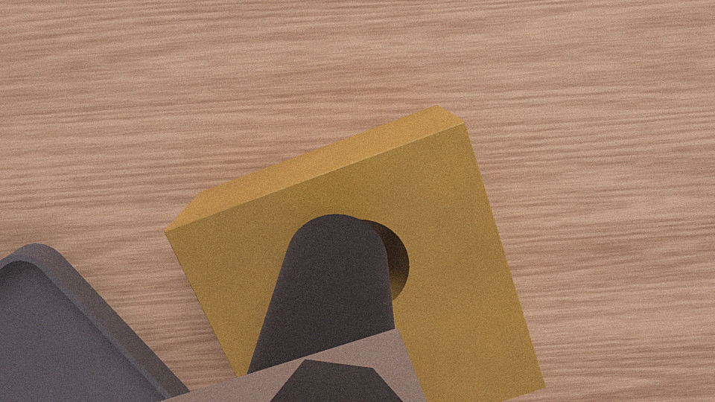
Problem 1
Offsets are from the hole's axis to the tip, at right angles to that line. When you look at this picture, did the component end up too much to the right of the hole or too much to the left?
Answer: left

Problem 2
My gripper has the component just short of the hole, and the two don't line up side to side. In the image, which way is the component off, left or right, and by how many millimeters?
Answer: Left, 7 mm

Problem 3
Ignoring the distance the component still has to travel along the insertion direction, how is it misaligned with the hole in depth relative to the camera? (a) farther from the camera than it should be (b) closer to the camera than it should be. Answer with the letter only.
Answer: b

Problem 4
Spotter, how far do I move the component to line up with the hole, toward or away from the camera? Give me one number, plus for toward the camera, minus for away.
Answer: -4 mm

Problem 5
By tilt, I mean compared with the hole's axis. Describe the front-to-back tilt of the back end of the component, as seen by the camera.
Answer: Leaning away from the camera

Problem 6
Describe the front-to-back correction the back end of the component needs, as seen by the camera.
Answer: Leaning toward the camera

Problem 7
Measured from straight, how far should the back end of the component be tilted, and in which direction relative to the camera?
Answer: 2°, toward the camera

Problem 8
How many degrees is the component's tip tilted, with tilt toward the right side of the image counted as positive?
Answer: 3°

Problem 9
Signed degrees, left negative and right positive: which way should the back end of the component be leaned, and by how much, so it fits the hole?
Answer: +3°

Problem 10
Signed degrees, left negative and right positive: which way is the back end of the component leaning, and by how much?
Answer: -3°
